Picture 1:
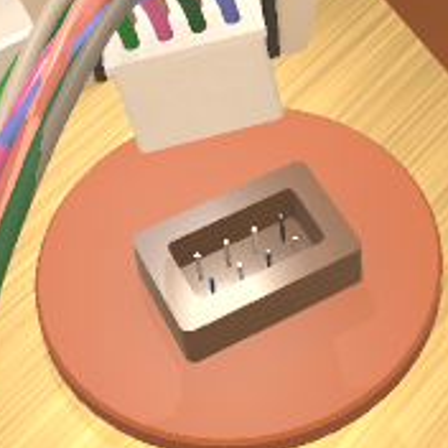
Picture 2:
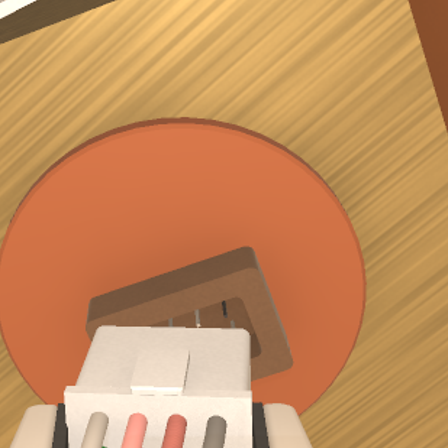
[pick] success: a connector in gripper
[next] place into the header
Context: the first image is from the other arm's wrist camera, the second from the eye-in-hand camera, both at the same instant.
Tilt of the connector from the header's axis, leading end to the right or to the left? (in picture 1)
right
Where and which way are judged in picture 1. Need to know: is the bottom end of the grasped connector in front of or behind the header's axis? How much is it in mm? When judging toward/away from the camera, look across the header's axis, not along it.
11.7 mm behind
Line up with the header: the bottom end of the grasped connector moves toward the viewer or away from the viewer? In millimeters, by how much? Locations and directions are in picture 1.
11.7 mm toward
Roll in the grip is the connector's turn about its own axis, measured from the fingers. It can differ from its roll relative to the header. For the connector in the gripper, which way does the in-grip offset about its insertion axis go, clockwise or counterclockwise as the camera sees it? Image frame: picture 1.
counterclockwise
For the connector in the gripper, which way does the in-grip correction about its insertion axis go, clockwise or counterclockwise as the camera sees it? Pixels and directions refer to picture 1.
clockwise
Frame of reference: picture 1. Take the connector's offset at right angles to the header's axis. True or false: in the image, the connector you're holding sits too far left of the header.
True
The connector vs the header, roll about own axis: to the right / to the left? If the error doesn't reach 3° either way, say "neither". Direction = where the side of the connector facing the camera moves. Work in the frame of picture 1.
left
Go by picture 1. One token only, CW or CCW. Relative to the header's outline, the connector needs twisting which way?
CCW
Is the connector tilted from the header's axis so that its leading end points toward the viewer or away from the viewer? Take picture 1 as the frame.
toward
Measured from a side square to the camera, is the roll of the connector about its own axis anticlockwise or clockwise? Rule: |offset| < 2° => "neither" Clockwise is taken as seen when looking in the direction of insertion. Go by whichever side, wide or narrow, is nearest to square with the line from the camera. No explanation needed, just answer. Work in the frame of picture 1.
clockwise
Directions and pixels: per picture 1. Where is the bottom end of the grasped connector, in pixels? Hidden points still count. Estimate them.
[207, 109]
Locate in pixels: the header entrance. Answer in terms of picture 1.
[246, 241]
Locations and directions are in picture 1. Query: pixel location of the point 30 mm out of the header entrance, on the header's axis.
[233, 137]
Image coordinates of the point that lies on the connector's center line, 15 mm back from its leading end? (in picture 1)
[190, 51]
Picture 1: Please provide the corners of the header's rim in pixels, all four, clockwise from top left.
[165, 244], [290, 186], [327, 239], [198, 301]
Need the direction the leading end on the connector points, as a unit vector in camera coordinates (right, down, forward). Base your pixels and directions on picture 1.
[0.17, 0.77, 0.61]
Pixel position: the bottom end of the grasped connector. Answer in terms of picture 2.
[173, 363]
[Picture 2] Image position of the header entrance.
[189, 345]
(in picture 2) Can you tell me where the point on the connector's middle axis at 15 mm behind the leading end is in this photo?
[164, 410]
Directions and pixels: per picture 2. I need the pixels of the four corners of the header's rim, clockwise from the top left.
[115, 336], [240, 295], [263, 354], [141, 394]
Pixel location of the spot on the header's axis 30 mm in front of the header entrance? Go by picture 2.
[196, 436]
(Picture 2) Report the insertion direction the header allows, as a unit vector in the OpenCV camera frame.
[0.01, -0.31, 0.95]
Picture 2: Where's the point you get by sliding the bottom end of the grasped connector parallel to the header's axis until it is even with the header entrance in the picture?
[170, 295]
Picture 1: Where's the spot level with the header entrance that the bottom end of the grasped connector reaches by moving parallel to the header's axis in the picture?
[219, 196]
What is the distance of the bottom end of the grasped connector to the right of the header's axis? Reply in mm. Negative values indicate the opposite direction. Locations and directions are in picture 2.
-3.3
